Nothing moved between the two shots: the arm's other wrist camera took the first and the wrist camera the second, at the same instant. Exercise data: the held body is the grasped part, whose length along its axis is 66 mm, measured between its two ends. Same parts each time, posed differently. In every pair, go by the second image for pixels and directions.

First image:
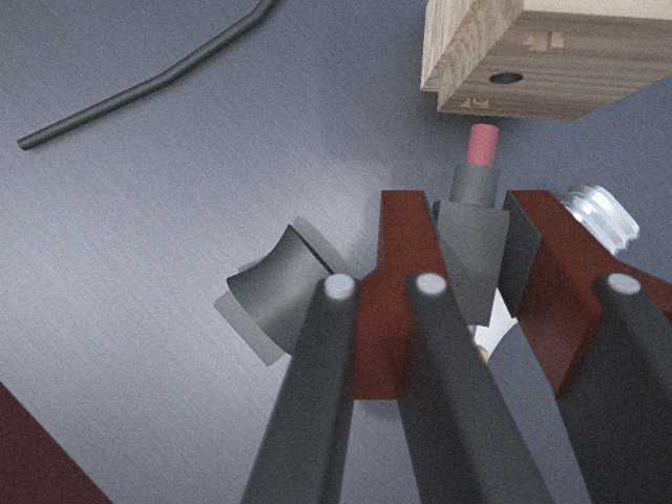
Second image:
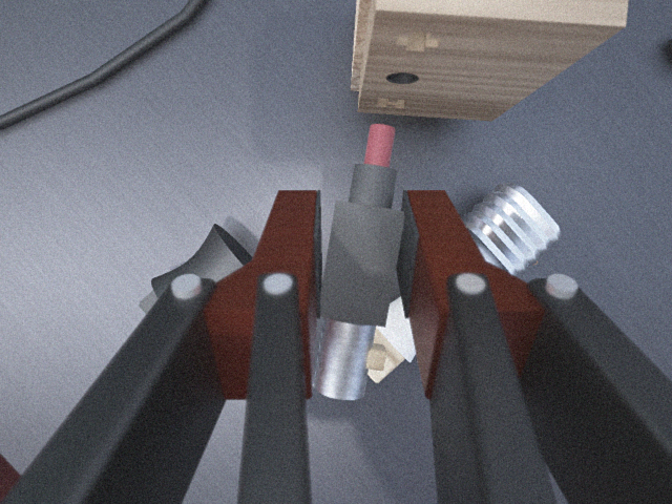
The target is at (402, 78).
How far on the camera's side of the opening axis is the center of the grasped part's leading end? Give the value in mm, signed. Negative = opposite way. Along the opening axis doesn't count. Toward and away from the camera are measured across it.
-0.2

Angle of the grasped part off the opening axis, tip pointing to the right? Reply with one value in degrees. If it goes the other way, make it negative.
5.6

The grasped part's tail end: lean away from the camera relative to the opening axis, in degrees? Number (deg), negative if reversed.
0.5

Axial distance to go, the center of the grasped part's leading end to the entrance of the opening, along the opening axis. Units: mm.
11.8 mm

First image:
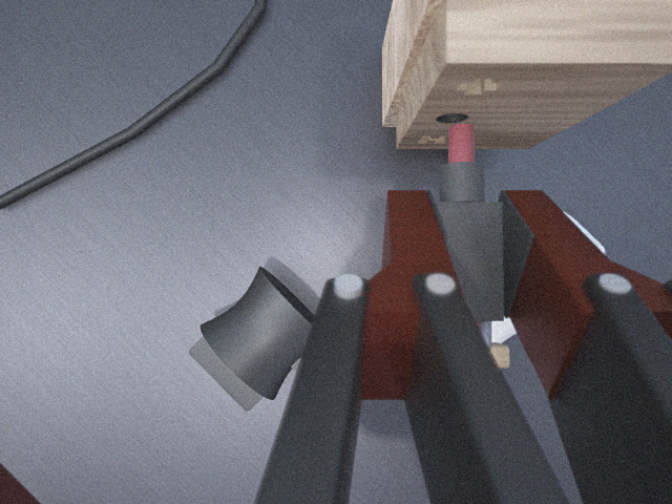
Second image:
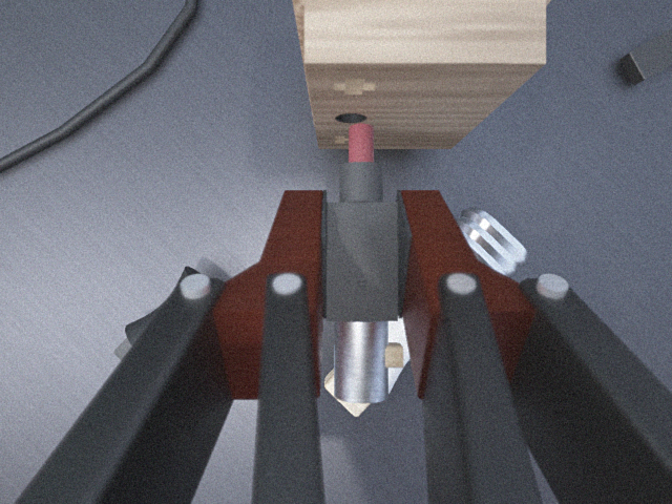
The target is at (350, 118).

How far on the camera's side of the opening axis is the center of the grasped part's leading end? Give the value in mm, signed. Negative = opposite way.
-1.4

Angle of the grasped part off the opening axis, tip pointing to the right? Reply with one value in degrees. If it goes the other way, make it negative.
0.0

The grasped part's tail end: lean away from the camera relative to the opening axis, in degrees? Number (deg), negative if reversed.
-2.5

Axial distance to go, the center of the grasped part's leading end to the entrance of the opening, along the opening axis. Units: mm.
1.9 mm

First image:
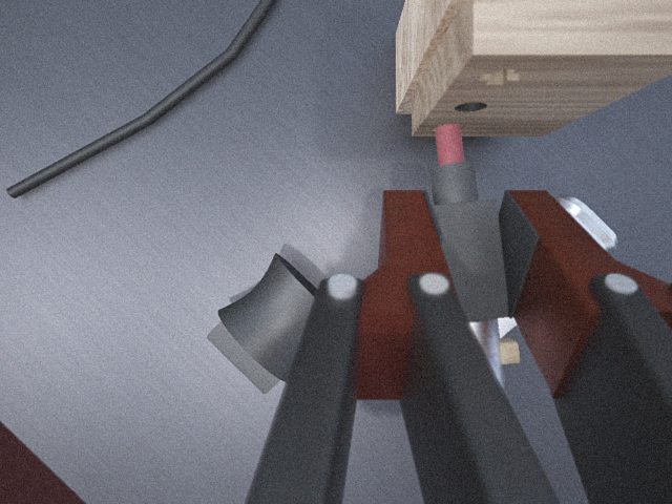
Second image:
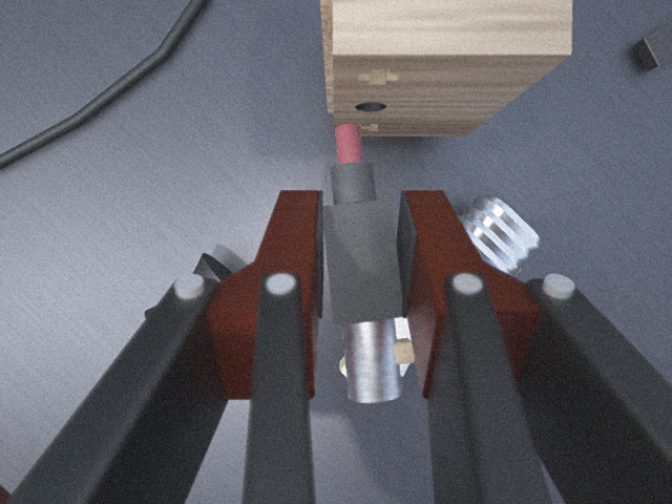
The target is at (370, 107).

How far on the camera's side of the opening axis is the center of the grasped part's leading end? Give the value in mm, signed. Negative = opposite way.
0.6

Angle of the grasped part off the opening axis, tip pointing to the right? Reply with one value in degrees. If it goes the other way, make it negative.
-6.1

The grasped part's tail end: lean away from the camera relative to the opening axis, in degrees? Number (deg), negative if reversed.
-3.5

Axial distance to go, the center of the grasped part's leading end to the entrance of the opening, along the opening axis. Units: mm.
5.2 mm

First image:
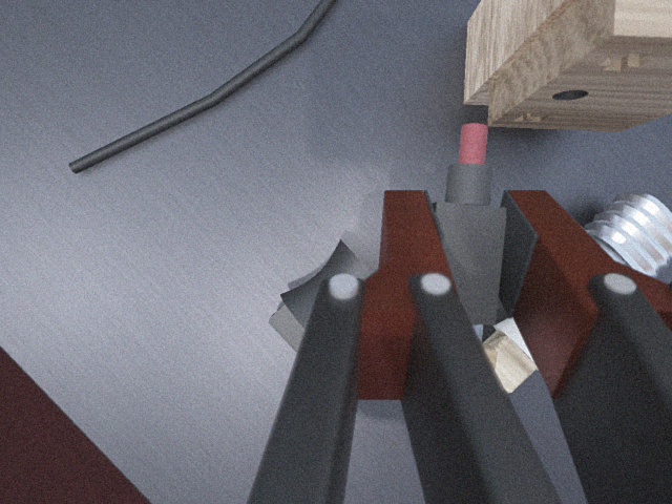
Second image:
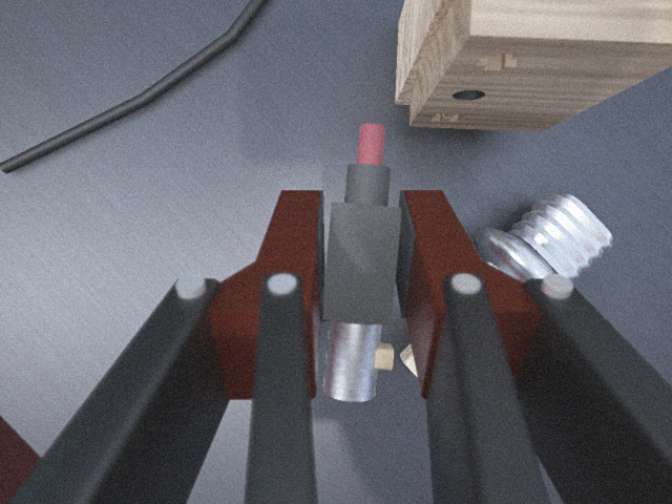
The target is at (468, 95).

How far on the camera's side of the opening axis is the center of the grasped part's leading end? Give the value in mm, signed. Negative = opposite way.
4.8

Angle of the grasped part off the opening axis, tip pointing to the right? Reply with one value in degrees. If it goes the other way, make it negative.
2.7

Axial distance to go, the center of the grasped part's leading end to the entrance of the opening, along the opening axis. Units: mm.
8.8 mm
